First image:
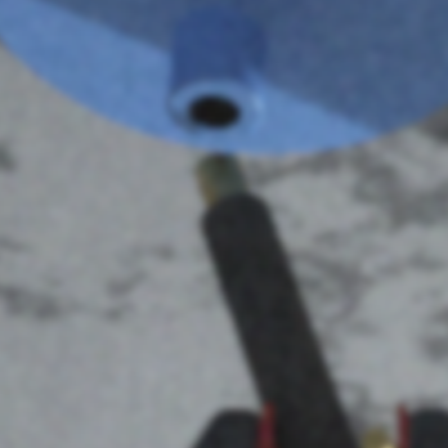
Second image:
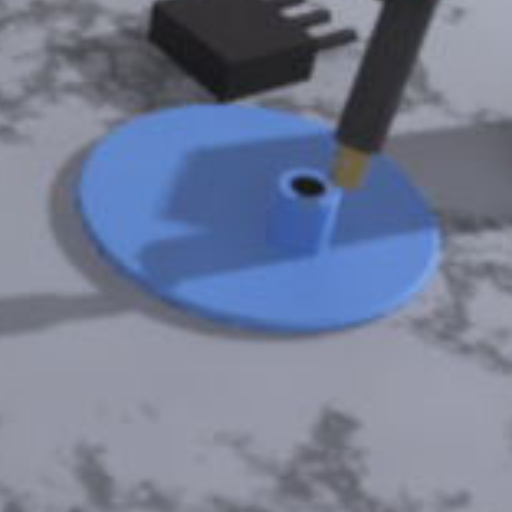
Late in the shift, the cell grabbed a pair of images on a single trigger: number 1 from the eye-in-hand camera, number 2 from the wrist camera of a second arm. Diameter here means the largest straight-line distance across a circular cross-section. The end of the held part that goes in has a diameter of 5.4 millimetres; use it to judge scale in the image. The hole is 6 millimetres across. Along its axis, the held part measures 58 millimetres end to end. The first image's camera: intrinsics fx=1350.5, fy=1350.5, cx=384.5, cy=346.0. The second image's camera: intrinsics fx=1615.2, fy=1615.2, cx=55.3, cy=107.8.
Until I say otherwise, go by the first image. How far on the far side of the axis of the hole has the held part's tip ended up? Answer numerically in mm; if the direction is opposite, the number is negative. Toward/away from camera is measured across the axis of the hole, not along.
5.4
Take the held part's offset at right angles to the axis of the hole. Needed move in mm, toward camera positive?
5.4 mm
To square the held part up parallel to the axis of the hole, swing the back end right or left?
left
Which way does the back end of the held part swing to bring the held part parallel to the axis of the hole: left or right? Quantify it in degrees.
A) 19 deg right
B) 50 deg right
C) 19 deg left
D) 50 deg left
C
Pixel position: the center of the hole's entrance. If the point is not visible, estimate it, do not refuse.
[214, 112]
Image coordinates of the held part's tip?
[217, 167]
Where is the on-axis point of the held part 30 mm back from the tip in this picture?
[298, 396]
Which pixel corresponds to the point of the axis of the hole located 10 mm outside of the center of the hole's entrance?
[208, 187]
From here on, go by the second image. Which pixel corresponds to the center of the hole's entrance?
[308, 186]
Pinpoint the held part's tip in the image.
[341, 184]
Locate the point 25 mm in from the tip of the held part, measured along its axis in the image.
[397, 37]
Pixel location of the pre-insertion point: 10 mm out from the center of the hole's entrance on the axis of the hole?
[319, 135]
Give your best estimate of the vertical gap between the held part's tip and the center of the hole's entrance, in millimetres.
3.2 mm
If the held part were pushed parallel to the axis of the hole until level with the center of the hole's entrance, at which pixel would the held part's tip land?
[338, 200]
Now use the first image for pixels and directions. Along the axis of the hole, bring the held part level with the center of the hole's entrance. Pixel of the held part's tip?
[218, 144]
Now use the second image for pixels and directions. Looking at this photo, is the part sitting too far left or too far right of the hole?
It's sitting too far right.
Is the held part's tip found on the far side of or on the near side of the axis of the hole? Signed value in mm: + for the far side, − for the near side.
-2.0
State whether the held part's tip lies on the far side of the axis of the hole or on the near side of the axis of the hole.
near side
